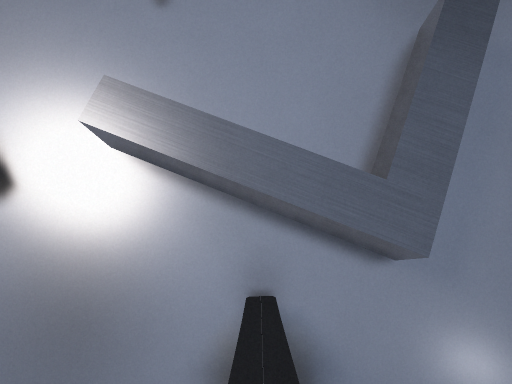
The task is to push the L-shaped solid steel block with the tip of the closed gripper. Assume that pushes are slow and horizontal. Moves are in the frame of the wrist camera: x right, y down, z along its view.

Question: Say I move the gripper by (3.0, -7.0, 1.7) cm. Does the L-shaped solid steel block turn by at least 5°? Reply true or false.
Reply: false

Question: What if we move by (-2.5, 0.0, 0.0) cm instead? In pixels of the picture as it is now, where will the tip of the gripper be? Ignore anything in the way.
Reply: (207, 299)

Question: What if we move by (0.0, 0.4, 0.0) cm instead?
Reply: (260, 307)

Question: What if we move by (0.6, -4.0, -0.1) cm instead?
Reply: (274, 213)

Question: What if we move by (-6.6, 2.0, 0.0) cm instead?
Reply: (119, 342)
